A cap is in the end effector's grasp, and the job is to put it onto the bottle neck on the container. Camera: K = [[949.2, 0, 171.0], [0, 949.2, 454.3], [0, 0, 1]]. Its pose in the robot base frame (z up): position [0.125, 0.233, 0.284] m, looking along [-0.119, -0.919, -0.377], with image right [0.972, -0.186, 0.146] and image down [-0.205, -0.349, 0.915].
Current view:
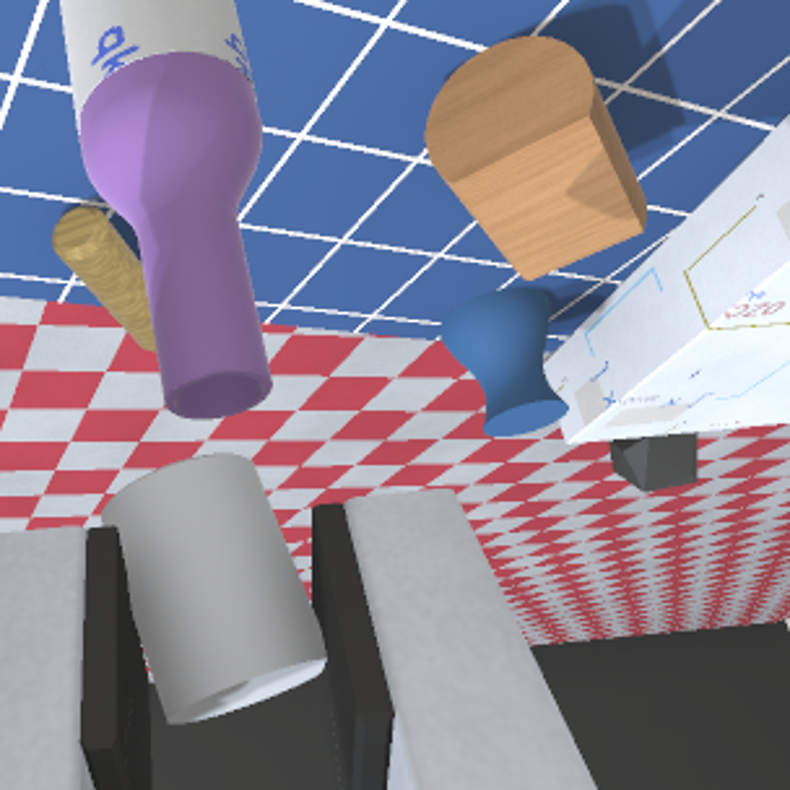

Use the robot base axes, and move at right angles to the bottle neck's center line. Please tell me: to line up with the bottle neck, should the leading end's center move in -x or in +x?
+x

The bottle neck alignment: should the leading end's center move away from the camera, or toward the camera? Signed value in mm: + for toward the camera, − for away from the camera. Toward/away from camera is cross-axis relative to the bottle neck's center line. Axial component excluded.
-0.6

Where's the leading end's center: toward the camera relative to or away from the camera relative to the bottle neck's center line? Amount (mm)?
0.6 mm toward

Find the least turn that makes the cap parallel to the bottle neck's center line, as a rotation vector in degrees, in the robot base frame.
[-1, -10, 0]

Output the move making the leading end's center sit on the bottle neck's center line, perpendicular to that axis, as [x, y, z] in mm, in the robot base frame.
[5.1, -1.1, 0.0]

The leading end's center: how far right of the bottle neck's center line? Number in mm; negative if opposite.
-5.1

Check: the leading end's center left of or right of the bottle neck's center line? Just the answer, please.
Left

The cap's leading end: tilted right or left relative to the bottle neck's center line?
Left

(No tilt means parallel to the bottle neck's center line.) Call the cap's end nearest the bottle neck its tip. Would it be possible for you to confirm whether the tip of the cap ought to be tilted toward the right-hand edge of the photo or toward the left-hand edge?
It ought to be tilted toward the right-hand edge.

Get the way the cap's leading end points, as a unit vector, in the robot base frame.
[-0.18, 0.02, -0.98]

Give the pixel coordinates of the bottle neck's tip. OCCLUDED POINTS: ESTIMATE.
[218, 396]

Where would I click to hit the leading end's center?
[177, 492]

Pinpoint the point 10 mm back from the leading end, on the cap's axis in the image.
[216, 596]

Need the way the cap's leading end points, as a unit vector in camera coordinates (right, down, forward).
[-0.32, -0.87, 0.38]

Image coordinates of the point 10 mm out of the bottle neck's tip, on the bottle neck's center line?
[237, 497]

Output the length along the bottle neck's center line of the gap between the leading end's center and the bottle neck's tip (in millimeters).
8.7

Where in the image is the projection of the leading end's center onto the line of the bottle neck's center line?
[235, 484]

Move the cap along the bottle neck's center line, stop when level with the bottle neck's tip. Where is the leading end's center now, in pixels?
[163, 403]
